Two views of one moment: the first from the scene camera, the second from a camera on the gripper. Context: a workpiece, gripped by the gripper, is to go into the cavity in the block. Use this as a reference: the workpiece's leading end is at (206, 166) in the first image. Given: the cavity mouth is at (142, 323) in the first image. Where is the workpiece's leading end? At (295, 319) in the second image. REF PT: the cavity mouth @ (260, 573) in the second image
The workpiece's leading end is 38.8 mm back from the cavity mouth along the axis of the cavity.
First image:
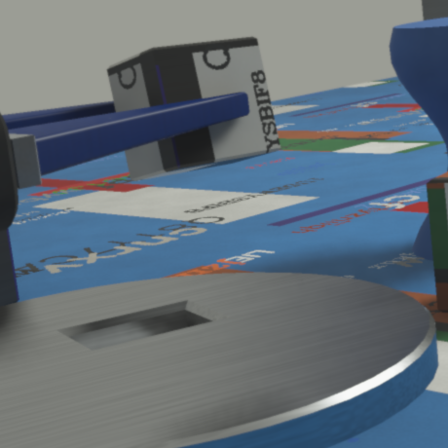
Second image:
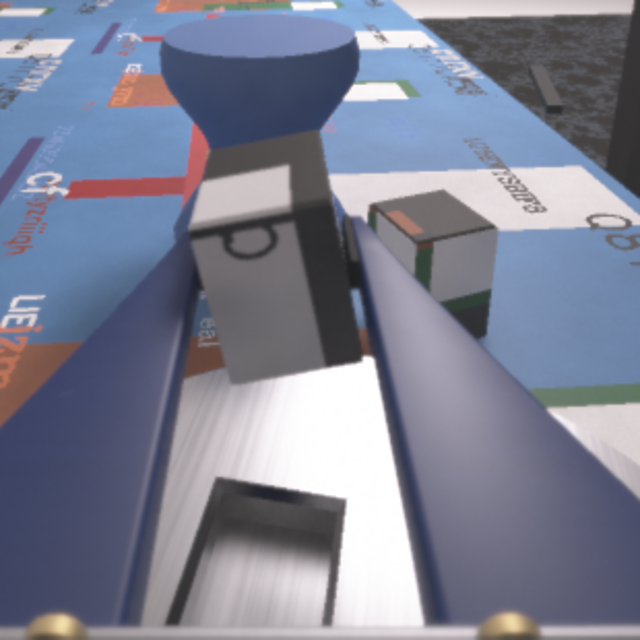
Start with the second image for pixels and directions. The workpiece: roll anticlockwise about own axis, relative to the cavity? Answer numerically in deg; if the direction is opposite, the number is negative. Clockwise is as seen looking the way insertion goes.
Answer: 11.5

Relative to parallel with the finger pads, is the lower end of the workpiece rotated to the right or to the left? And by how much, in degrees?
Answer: right, 11.3°

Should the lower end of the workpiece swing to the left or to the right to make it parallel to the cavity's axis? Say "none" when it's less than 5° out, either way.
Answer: left

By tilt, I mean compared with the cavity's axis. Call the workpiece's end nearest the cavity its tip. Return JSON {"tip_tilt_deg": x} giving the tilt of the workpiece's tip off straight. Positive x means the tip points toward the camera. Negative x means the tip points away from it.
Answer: {"tip_tilt_deg": 1.7}

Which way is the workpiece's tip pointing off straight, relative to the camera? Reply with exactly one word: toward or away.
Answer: toward

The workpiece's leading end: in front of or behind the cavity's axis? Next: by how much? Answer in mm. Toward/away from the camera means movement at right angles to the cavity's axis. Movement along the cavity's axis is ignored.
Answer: behind, 21.9 mm

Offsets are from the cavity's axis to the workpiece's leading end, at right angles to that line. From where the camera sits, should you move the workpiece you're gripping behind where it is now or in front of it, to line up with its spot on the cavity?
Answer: In front

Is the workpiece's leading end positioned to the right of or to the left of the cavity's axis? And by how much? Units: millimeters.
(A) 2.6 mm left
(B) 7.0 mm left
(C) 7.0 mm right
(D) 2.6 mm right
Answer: C

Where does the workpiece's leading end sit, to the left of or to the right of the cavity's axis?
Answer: right
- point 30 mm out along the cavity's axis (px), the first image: (127, 213)
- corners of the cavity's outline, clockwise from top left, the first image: (65, 330), (184, 302), (221, 317), (97, 347)
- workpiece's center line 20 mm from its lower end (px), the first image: (190, 92)
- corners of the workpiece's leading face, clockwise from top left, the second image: (244, 284), (343, 266), (360, 364), (236, 385)
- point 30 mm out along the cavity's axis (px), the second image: (257, 444)
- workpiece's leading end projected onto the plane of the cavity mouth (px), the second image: (295, 475)
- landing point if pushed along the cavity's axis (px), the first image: (224, 307)
